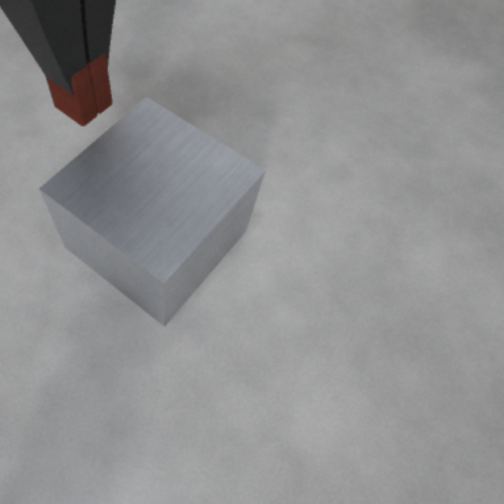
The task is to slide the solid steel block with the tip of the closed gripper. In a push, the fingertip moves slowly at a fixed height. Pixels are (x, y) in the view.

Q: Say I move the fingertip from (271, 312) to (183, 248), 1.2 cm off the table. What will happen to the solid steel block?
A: It slides along with almost no turn.
